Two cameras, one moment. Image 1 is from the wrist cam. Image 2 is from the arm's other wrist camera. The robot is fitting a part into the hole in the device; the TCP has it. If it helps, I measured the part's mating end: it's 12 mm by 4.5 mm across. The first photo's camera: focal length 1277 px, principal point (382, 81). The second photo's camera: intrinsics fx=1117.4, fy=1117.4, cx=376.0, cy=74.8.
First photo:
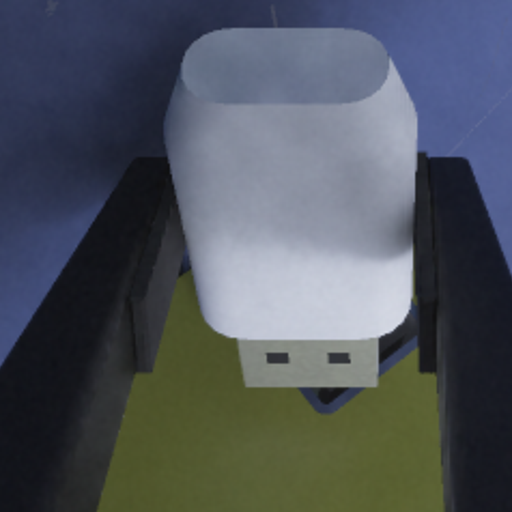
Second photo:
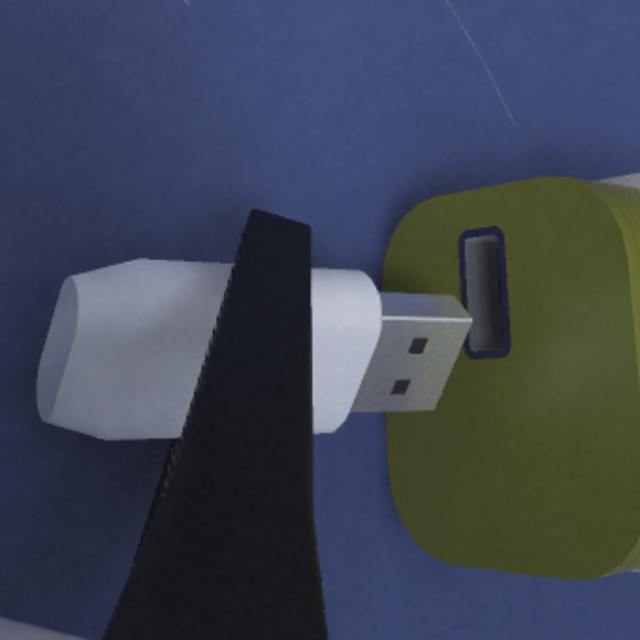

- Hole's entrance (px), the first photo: (359, 347)
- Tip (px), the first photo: (312, 365)
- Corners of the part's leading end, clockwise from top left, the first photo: (247, 343), (378, 343), (378, 388), (244, 388)
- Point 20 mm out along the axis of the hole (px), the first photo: (383, 271)
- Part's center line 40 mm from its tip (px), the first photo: (286, 79)
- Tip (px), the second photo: (444, 353)
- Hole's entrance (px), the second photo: (484, 292)
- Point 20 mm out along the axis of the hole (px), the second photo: (352, 287)
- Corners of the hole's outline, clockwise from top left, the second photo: (464, 238), (497, 233), (504, 349), (470, 350)
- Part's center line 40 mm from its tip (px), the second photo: (73, 349)
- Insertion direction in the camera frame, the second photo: [0.72, 0.16, 0.67]
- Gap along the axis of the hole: 7.0 mm
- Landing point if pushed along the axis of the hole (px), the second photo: (487, 352)
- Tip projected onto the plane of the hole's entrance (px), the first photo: (306, 388)
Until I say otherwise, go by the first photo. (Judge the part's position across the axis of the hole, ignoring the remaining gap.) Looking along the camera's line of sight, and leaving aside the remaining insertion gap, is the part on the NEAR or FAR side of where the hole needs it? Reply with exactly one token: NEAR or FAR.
NEAR
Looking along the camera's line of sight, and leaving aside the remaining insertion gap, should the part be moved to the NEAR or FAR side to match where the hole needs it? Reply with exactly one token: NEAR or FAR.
FAR
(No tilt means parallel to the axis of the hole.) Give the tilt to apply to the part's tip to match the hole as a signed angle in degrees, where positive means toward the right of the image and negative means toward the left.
-9°
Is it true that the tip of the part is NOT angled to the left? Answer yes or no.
yes
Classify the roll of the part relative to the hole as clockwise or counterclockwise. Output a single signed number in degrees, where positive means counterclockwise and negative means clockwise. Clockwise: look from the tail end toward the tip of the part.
-40
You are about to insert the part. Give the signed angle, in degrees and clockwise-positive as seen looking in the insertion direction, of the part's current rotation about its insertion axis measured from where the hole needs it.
+40°
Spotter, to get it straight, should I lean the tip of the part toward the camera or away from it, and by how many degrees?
Away from the camera, 9°
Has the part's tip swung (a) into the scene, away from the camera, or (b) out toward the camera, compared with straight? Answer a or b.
b
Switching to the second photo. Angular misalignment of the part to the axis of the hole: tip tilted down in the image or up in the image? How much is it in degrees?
Down, 1°
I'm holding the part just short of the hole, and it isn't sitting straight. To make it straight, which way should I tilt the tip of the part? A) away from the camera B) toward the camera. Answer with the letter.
A
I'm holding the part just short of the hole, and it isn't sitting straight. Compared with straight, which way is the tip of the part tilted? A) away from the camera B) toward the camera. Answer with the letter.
B
